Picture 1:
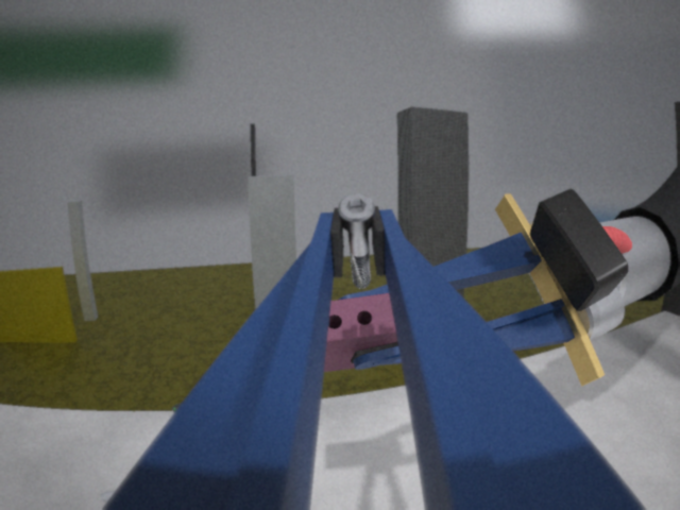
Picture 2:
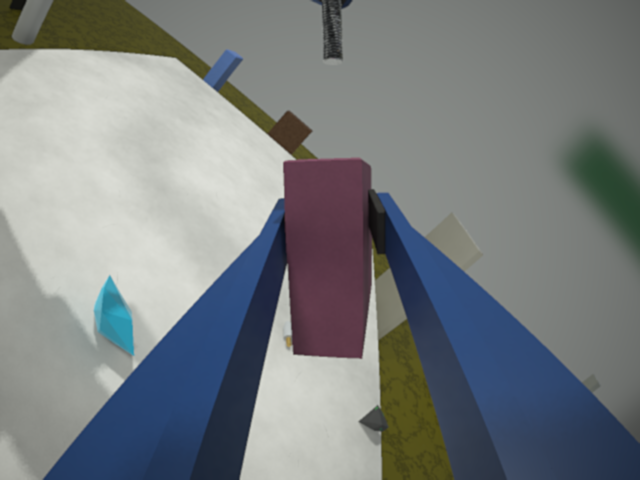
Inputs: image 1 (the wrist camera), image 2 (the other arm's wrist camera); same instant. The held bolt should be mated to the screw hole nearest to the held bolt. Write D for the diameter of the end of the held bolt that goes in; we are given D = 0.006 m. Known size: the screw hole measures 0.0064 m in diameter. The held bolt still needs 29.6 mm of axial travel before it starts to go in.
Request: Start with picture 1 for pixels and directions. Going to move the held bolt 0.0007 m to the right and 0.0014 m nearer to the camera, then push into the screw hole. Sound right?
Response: Yes. It's already straight, so go ahead.
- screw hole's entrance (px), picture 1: x=364, y=317
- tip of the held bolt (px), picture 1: x=361, y=281
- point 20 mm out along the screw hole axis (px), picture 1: x=364, y=296
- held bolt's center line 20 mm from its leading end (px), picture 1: x=359, y=249
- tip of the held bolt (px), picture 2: x=333, y=62
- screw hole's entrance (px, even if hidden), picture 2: x=331, y=161
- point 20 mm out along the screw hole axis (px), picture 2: x=328, y=93
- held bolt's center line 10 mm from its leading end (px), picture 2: x=332, y=31
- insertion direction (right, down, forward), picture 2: [0.03, 0.98, 0.18]
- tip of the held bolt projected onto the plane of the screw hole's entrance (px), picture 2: x=336, y=161
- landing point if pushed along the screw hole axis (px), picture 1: x=362, y=314
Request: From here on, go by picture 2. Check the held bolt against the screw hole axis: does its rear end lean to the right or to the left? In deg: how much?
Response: right, 1°
